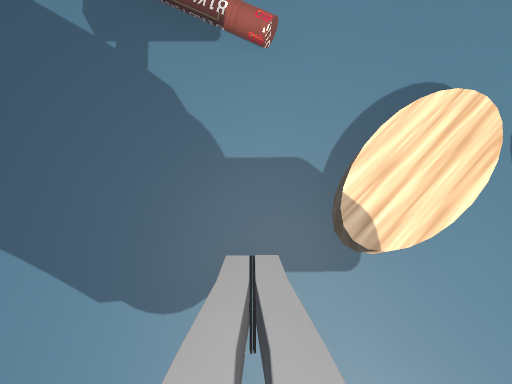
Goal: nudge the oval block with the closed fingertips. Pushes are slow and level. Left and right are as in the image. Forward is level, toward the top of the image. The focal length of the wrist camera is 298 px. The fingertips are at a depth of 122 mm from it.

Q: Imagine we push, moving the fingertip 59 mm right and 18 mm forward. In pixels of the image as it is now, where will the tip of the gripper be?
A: (390, 229)

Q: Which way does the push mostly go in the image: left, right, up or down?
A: right

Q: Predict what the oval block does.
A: It slides, and turns counterclockwise by about 15° (seen from above).

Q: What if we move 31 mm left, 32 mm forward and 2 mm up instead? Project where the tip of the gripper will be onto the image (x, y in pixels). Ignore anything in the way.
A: (180, 197)
